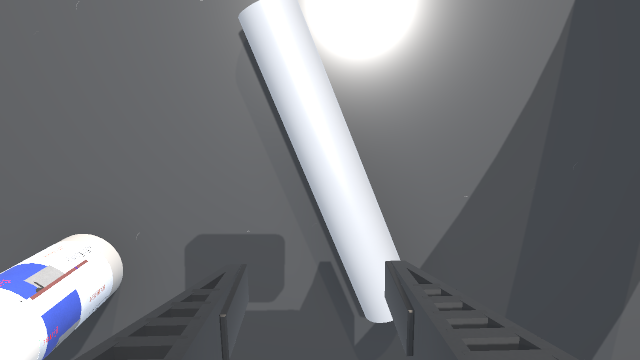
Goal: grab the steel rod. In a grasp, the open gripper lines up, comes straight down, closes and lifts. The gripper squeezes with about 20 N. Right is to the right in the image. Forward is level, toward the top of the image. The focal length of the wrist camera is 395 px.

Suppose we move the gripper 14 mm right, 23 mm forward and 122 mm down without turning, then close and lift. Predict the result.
A finger hits the steel rod on the way in.

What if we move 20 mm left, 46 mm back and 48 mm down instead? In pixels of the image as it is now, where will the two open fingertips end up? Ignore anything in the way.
(226, 327) and (323, 325)

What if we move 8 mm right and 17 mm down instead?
(275, 262) and (397, 260)
